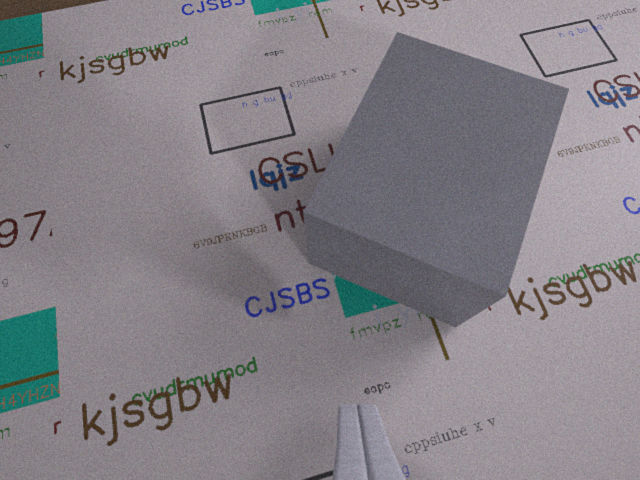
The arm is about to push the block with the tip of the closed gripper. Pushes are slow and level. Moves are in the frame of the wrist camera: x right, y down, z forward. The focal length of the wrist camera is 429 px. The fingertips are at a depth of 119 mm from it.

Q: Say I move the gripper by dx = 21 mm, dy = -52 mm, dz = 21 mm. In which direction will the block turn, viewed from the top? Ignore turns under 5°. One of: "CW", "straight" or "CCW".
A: straight
